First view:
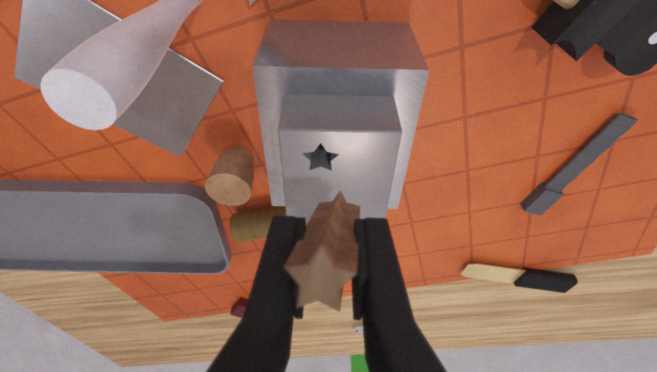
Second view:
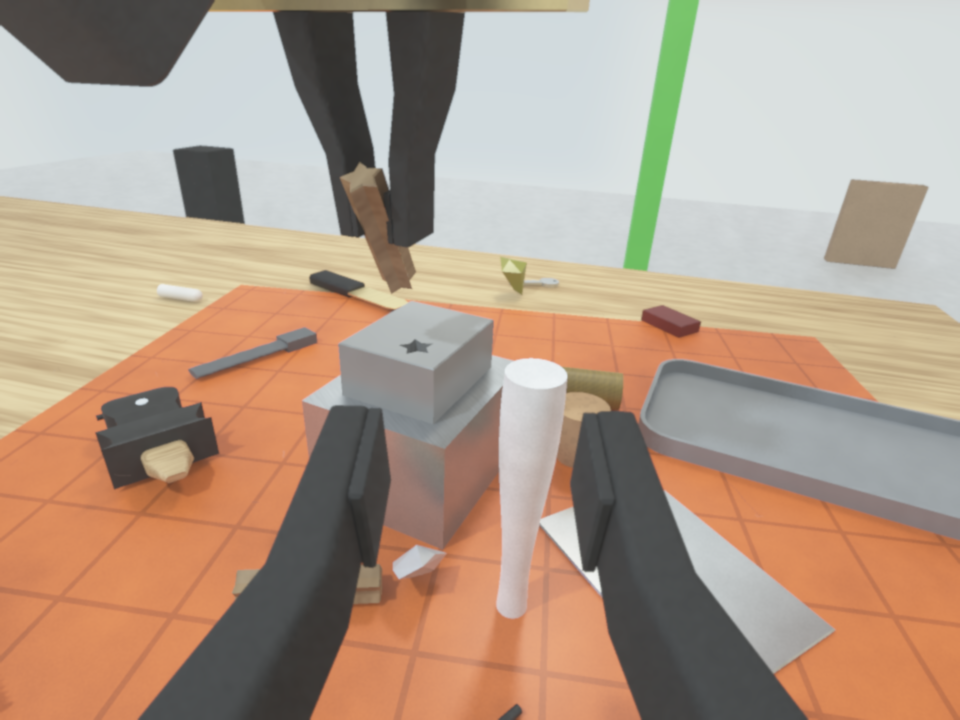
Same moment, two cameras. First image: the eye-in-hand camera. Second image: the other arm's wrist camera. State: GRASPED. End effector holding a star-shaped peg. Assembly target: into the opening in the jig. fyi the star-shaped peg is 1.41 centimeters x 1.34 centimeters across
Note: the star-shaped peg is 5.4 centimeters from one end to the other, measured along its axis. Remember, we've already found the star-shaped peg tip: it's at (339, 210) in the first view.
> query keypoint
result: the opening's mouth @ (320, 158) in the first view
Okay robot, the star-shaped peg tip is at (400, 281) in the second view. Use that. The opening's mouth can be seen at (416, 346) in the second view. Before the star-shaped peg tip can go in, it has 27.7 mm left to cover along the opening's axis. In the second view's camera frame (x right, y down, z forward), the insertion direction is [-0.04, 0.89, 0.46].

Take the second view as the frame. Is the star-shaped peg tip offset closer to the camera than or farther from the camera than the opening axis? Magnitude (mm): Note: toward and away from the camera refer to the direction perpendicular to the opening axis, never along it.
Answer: farther, 3.8 mm
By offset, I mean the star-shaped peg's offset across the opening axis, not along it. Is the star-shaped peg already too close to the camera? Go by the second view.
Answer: No
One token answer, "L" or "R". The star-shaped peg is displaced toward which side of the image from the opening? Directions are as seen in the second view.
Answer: L
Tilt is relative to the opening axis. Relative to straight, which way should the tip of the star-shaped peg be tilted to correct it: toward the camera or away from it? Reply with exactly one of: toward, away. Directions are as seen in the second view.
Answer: toward
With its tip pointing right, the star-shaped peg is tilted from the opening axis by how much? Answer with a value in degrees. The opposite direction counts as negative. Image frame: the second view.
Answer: 12
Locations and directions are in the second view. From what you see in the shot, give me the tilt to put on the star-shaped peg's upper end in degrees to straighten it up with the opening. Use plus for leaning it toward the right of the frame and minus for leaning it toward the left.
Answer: 12°
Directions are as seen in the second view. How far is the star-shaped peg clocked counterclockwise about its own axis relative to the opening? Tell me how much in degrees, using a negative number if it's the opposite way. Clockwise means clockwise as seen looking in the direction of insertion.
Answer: 0
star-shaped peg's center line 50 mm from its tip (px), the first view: (321, 274)
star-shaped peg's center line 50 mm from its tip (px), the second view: (364, 184)
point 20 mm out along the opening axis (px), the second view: (416, 302)
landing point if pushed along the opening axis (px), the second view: (401, 343)
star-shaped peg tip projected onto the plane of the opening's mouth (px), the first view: (338, 158)
